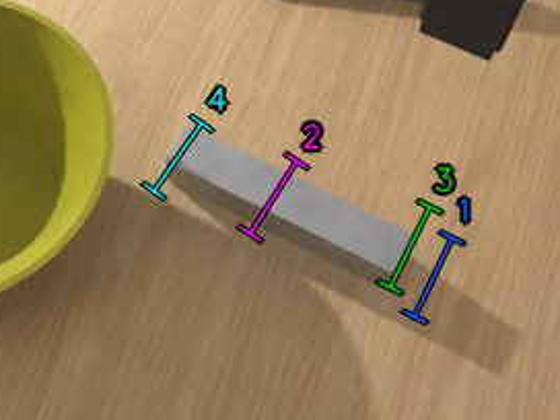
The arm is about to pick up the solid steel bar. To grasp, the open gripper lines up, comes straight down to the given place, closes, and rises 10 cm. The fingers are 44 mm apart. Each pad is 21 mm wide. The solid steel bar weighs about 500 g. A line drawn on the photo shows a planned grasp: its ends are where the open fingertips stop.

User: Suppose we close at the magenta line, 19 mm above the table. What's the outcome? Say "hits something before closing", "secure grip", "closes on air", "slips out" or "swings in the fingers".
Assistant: secure grip
